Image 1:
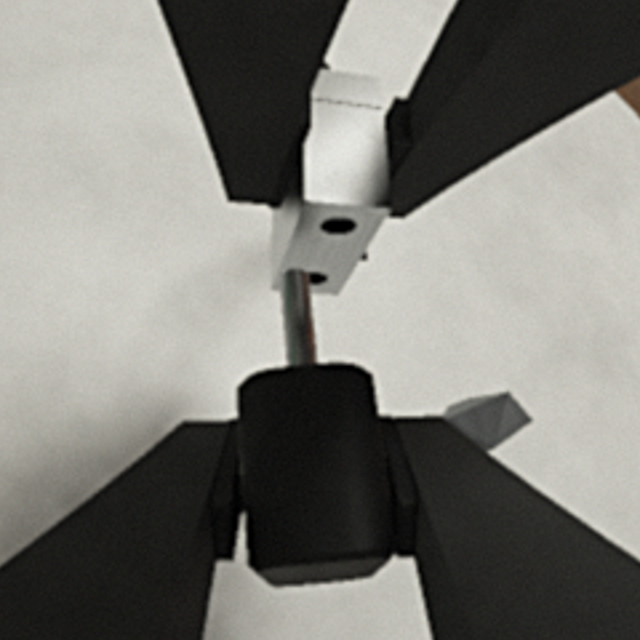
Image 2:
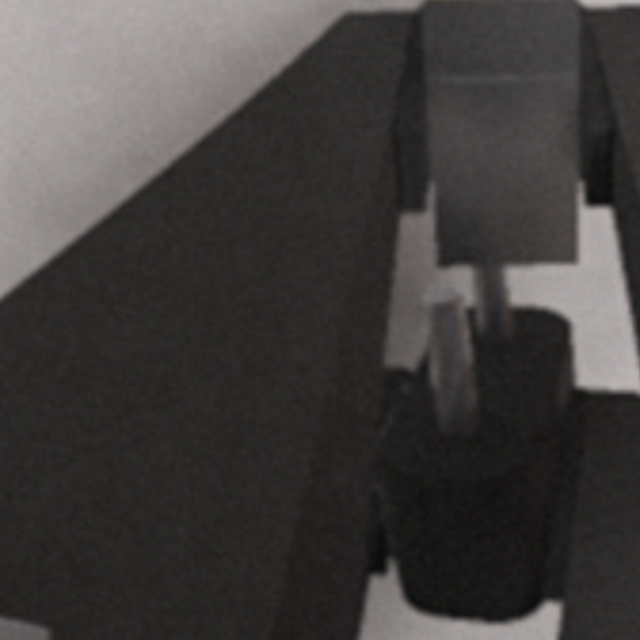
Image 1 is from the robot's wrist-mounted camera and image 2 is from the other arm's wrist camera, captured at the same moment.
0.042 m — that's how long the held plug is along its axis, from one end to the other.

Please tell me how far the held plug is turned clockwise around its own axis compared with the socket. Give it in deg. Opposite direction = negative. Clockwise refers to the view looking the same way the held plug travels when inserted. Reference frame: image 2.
-12.3
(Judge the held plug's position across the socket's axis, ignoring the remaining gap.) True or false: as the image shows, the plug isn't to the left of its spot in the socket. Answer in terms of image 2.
False
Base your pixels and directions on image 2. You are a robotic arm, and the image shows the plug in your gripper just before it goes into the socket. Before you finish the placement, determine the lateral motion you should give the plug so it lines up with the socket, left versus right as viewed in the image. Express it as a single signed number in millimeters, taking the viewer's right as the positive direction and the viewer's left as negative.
+4.7 mm
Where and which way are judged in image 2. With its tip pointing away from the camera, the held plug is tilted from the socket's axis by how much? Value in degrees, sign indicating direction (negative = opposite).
5.5
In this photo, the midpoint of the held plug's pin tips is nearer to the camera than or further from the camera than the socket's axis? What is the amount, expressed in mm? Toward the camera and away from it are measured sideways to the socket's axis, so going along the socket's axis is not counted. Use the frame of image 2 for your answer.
0.7 mm further
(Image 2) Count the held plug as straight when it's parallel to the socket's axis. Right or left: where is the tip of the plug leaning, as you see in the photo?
left
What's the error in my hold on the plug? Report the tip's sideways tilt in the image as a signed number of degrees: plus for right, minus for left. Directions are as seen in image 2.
-3.3°
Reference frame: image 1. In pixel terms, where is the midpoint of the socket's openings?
[324, 254]
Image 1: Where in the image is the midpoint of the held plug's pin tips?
[295, 304]
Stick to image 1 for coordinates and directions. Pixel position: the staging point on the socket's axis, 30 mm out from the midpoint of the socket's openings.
[329, 436]
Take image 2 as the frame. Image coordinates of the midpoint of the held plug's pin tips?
[464, 252]
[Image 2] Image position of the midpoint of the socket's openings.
[505, 184]
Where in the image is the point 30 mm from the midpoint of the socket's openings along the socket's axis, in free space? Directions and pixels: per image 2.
[512, 394]
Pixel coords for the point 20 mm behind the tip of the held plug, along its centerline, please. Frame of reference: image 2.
[482, 395]
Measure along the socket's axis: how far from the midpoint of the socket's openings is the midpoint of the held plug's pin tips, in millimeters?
9.0 mm
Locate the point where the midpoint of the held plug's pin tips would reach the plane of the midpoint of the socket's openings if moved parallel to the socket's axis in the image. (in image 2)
[460, 183]
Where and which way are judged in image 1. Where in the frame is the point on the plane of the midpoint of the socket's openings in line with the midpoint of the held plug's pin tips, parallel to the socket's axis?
[295, 253]
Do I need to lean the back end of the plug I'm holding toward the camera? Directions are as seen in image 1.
No.
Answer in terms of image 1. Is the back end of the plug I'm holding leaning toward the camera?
Yes.
